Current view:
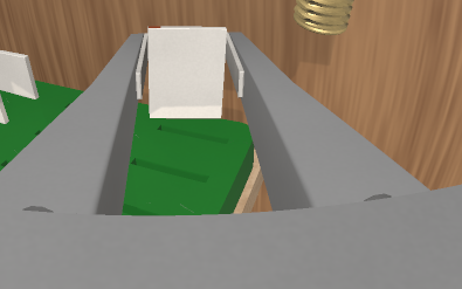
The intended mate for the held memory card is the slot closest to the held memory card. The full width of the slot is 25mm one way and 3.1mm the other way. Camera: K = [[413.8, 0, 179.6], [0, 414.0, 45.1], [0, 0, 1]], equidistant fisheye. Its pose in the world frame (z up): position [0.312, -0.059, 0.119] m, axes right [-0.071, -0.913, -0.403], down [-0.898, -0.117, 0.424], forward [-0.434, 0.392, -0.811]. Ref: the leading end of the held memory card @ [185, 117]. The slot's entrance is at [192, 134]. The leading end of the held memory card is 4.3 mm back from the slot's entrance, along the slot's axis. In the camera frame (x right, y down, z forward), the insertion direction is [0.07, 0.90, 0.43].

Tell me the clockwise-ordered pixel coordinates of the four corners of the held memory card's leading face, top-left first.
[149, 115], [220, 115], [221, 118], [149, 118]

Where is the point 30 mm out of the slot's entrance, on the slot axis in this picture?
[186, 54]

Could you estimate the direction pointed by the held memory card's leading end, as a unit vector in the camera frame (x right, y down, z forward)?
[-0.01, 0.93, 0.38]

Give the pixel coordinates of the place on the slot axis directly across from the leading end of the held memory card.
[191, 123]

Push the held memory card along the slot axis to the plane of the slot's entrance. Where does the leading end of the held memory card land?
[186, 127]

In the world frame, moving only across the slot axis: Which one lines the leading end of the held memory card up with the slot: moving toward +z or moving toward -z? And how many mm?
2.8 mm +z

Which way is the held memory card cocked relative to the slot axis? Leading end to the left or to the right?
left

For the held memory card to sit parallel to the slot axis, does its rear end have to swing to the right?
no

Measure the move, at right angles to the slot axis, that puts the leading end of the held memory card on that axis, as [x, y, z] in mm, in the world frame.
[0.0, -3.5, 2.8]

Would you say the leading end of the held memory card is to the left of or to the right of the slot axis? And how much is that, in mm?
2.0 mm left

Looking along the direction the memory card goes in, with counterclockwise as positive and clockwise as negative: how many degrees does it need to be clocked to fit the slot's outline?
-25°

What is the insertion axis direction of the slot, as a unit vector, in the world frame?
[-1.00, 0.00, 0.00]

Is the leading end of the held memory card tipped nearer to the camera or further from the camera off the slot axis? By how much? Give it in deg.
4 degrees nearer

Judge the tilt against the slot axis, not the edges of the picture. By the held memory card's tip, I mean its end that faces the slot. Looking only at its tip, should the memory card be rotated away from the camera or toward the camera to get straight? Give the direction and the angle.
Away from the camera, 4°

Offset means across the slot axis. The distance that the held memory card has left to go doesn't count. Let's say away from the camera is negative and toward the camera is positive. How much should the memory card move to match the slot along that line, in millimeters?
+4.0 mm
